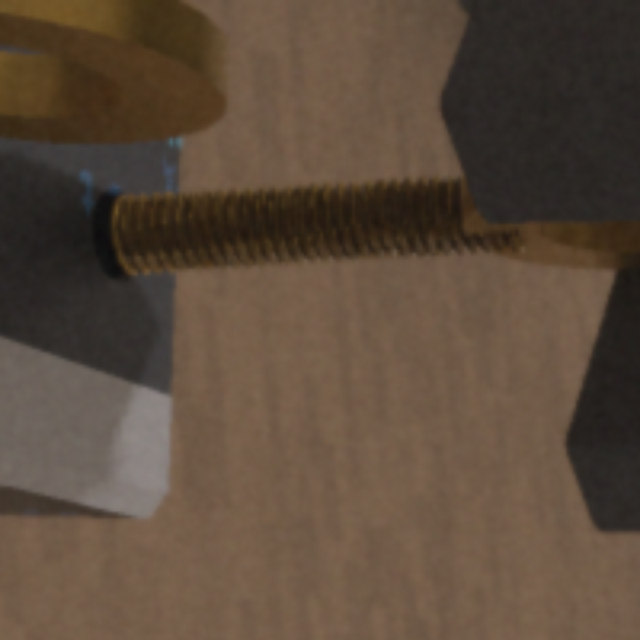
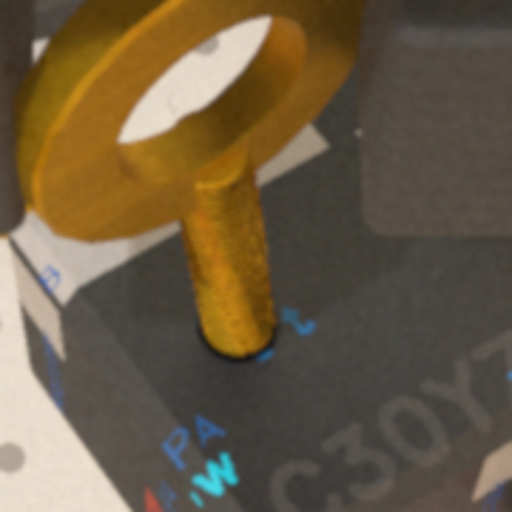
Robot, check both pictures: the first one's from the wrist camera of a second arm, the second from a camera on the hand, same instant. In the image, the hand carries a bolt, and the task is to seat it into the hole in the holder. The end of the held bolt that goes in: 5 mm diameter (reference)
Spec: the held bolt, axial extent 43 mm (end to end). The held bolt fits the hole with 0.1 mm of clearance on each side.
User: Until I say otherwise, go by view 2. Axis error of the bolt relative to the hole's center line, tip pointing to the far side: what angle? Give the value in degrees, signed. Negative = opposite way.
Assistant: 9
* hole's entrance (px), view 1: (116, 235)
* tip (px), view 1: (124, 235)
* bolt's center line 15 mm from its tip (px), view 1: (353, 221)
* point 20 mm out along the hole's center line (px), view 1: (406, 230)
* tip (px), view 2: (239, 322)
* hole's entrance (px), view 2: (238, 326)
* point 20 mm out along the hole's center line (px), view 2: (246, 150)
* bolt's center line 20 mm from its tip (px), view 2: (215, 192)
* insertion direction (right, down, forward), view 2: [0.00, 0.41, 0.91]
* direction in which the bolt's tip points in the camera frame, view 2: [0.09, 0.26, 0.96]
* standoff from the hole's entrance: 0.6 mm
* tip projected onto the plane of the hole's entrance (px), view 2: (239, 326)
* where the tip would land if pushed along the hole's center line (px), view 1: (116, 235)
